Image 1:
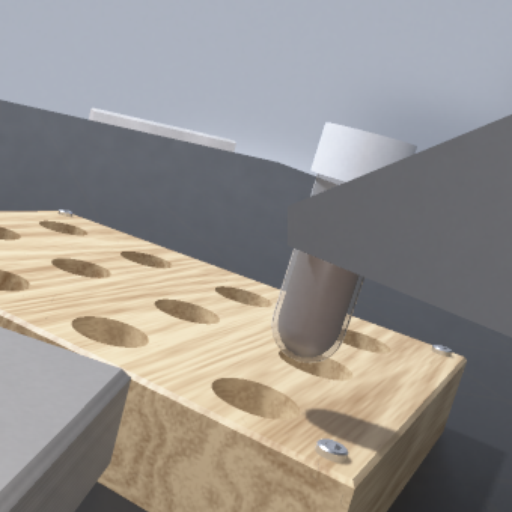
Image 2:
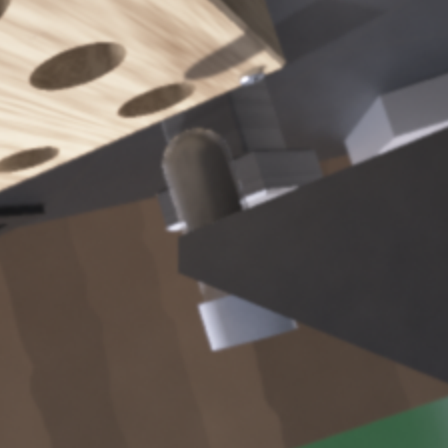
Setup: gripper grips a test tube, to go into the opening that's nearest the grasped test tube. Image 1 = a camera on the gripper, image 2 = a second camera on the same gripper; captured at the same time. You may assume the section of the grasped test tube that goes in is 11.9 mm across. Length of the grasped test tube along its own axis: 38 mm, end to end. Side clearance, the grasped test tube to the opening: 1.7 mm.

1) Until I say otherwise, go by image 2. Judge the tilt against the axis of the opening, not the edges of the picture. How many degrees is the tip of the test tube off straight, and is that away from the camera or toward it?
2°, away from the camera
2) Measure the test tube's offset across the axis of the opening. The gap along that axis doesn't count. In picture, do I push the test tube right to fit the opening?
No
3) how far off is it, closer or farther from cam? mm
closer, 3.3 mm
